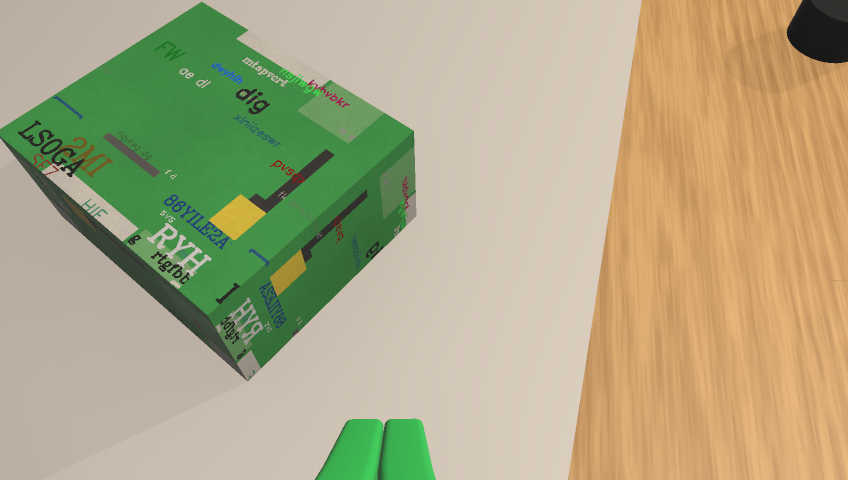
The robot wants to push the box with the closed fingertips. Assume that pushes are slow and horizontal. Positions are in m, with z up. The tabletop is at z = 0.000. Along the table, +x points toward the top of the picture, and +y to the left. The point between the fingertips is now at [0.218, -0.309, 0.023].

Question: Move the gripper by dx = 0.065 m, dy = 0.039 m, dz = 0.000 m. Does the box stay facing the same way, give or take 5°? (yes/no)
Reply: yes

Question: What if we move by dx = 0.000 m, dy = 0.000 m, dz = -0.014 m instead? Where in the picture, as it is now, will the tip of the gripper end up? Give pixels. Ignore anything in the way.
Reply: [387, 478]

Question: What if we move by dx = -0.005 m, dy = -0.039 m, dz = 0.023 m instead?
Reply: [574, 454]
